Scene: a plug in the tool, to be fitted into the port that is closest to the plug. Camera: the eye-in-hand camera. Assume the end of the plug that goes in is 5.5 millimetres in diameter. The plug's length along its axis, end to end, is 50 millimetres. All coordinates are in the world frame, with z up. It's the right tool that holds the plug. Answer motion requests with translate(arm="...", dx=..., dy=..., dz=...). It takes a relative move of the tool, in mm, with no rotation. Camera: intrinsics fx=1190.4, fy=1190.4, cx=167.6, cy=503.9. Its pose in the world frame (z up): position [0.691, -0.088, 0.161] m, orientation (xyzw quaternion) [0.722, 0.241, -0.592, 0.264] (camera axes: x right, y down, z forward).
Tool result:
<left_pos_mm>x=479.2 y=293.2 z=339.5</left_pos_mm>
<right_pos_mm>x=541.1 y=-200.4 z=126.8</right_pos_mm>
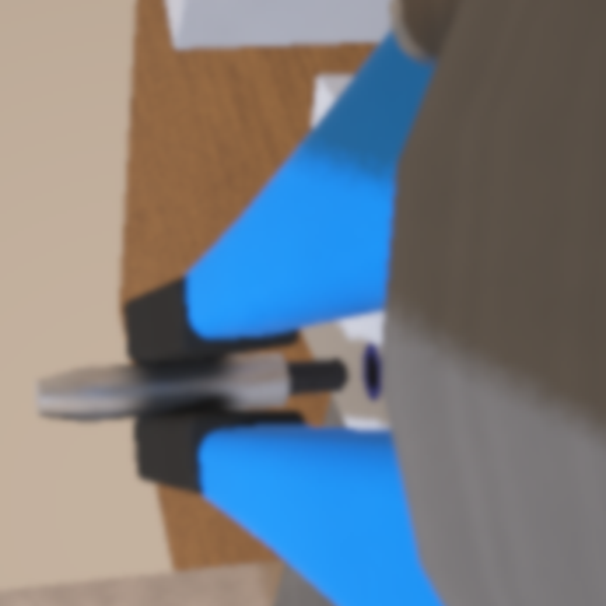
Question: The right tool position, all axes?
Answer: x=541.1 y=-200.4 z=126.8
